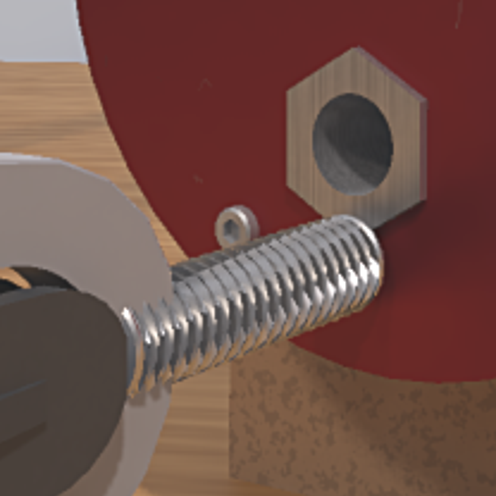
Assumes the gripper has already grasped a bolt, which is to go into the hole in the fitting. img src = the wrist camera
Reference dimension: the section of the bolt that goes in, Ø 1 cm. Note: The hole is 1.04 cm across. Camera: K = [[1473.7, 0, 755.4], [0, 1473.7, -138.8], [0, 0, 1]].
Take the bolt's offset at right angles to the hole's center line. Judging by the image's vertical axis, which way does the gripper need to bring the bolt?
Up

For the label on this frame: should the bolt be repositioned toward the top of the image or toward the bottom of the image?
Top

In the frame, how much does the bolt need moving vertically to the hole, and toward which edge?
11.2 mm, toward the top edge

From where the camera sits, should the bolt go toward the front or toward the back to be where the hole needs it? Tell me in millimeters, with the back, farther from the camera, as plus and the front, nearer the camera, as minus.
-4.1 mm

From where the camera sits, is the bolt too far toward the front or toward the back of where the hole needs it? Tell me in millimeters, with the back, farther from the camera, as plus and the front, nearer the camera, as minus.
+4.1 mm
